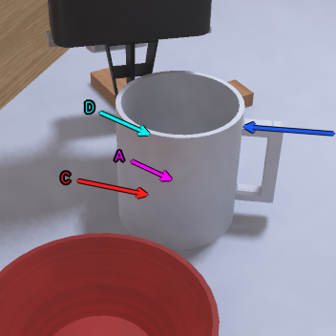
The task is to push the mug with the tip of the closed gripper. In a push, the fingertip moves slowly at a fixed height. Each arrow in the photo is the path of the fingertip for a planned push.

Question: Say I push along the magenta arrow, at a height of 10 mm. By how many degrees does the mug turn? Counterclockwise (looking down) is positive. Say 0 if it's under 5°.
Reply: -18
